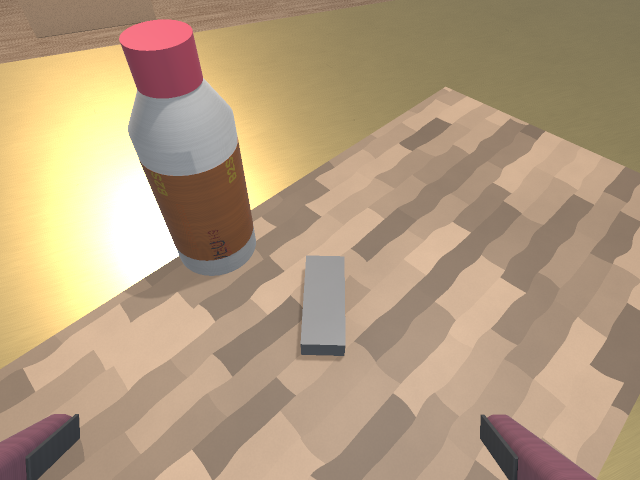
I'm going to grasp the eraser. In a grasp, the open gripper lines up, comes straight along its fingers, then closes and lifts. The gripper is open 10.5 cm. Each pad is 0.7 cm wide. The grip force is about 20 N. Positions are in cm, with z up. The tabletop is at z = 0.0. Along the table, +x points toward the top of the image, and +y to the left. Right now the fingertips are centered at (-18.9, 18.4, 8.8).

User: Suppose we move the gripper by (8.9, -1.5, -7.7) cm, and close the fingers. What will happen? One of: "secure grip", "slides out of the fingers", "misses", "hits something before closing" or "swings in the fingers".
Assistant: secure grip

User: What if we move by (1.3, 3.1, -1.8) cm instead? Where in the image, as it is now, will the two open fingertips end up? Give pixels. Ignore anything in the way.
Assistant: (21, 399) and (355, 400)

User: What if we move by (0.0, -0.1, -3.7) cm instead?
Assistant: (131, 458) and (448, 459)

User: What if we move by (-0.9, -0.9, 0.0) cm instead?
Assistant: (102, 462) and (523, 462)

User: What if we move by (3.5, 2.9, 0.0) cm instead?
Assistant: (31, 307) and (361, 308)

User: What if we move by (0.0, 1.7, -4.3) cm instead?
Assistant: (87, 463) and (393, 463)

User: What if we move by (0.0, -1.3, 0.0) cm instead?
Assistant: (128, 425) and (528, 426)
